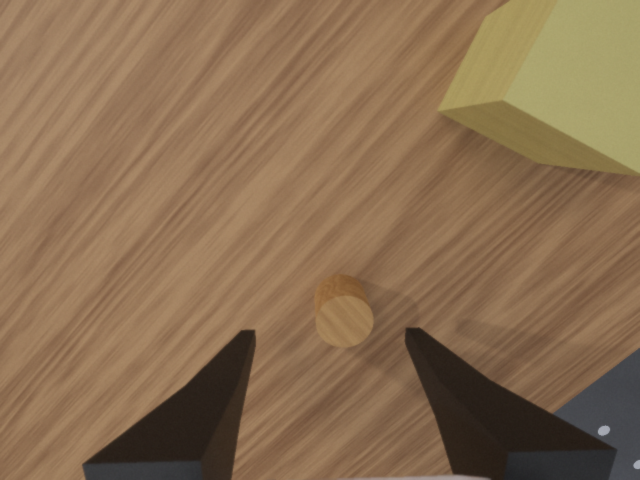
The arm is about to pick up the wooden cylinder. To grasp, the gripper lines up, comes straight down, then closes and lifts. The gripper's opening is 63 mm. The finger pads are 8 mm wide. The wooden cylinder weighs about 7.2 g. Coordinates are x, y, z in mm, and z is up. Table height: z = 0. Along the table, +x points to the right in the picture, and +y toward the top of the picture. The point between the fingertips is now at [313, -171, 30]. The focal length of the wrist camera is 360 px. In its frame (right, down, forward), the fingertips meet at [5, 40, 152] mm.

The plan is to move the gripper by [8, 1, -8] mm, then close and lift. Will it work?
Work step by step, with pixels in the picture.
Open fingertips: [275, 323] and [417, 321]
Their height above the table: 22 mm
Way in: clear.
The fingers overlap it by 3 mm from their tips.
Width at the pads: 24 mm
Once gripped, the pads press on it head-on.
Weight: about 7.2 g
Center of mass: [342, 309], 2 mm horizontally from the middle of where it's gripped
The pads can hold that.
Answer: Yes.
